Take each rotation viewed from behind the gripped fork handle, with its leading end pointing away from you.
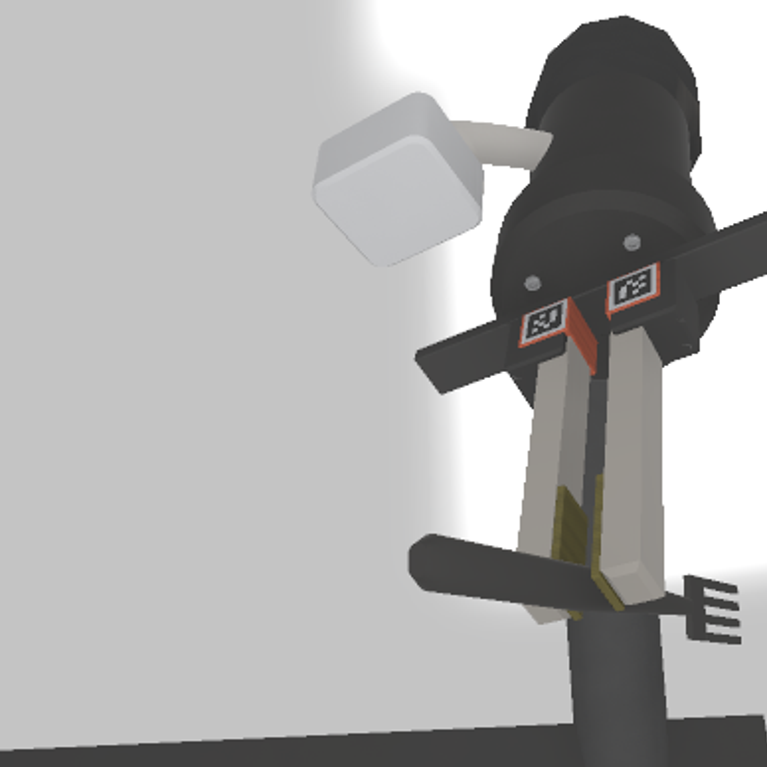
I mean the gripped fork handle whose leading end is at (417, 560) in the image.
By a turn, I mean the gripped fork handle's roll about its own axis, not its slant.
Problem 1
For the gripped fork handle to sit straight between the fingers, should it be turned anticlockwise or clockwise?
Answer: clockwise
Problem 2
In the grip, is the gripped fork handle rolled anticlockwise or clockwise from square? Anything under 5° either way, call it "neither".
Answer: anticlockwise
